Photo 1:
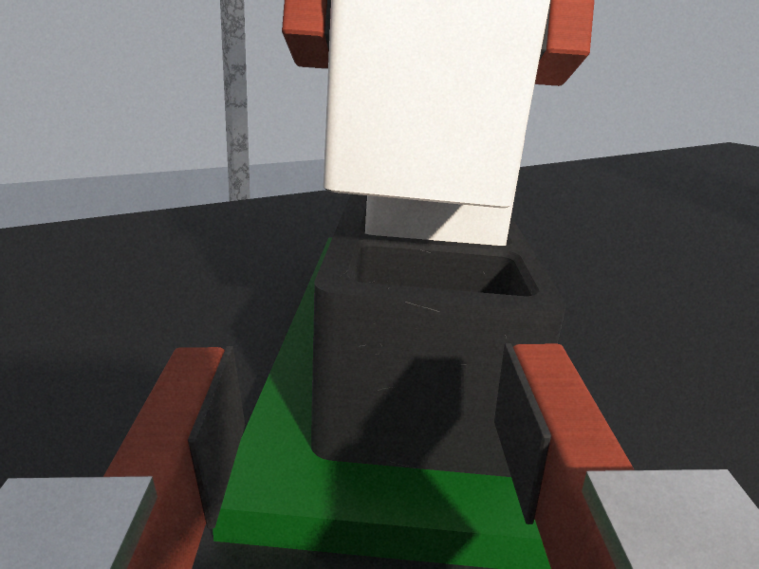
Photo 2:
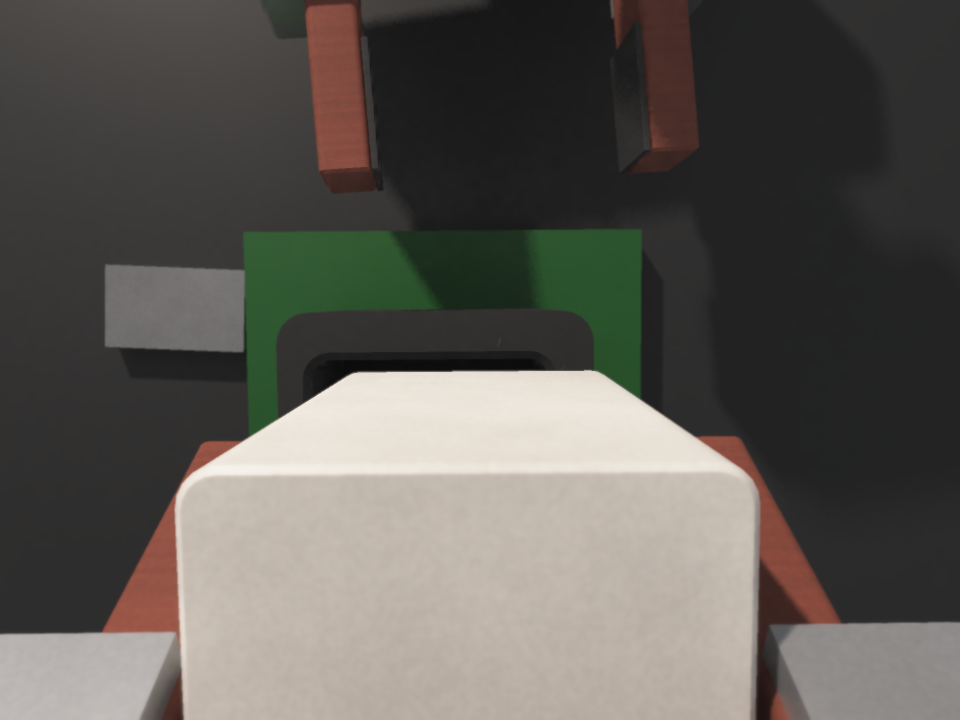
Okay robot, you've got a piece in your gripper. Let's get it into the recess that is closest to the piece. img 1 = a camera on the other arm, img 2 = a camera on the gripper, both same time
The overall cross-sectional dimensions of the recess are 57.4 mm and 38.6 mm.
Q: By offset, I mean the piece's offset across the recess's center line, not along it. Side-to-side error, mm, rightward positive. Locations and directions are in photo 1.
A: -11 mm
